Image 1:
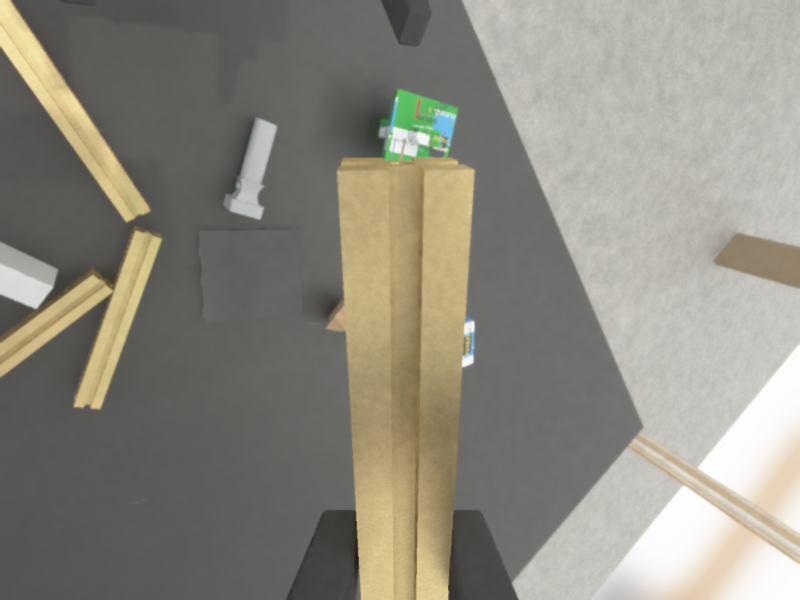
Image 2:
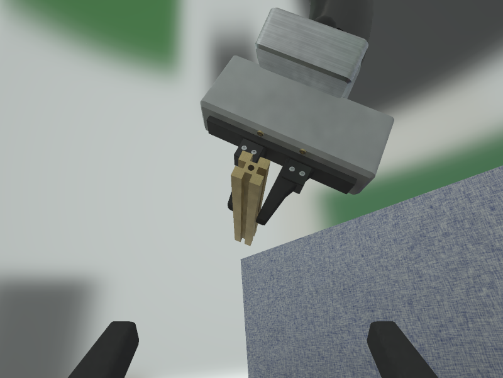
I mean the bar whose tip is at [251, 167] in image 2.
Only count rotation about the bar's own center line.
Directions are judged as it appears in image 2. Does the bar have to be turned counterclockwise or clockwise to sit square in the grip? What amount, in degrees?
4° clockwise

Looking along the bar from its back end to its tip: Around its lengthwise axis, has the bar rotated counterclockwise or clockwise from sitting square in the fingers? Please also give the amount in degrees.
4° clockwise
